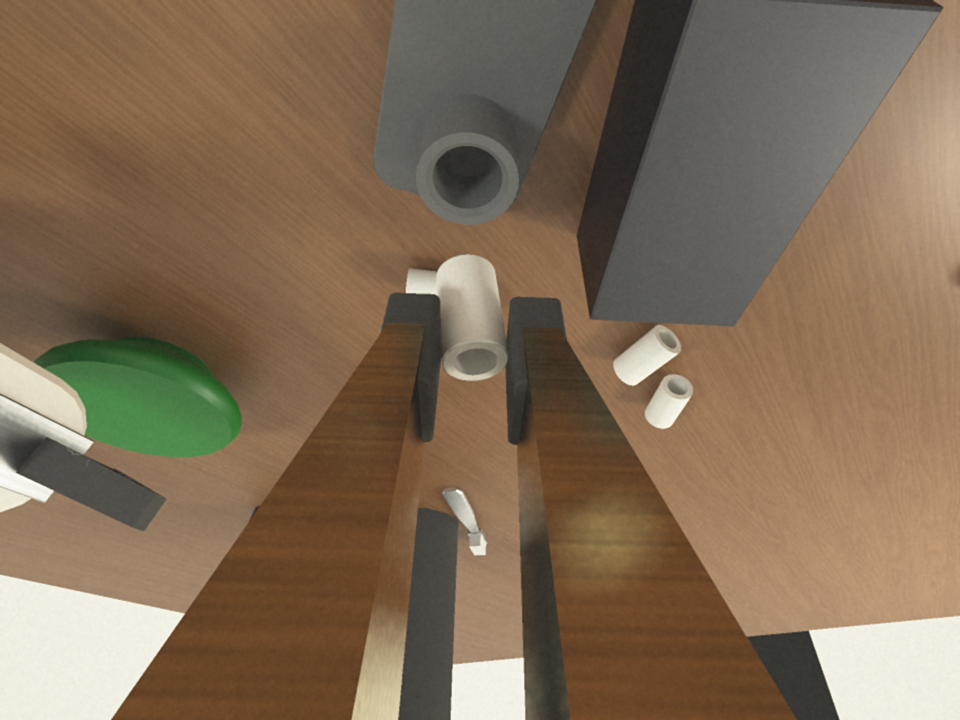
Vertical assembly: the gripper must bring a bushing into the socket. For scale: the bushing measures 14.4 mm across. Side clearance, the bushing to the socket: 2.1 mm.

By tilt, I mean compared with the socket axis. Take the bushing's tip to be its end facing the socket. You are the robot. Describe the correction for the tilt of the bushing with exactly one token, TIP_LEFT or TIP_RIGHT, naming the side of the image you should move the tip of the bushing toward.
TIP_RIGHT
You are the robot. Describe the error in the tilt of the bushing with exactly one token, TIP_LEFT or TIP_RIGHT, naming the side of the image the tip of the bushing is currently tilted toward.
TIP_LEFT
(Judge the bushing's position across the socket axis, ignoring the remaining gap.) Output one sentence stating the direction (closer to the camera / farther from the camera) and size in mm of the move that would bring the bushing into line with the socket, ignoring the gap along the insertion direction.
Move it 8.1 mm closer to the camera.
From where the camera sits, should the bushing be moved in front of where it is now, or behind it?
in front
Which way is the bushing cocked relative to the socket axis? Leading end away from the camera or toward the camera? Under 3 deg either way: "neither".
neither
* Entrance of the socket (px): (467, 182)
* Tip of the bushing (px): (466, 277)
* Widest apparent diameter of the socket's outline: 70 px
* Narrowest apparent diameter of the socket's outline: 63 px
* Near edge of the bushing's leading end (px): (467, 254)
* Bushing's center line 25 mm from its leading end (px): (475, 359)
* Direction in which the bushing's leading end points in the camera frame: [-0.10, -0.79, 0.60]
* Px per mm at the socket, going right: 3.8
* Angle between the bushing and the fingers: 11.2 deg
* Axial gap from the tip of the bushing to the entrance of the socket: 28.0 mm
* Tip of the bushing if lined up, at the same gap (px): (463, 251)
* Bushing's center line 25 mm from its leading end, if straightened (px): (462, 357)
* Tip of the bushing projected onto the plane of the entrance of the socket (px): (469, 208)
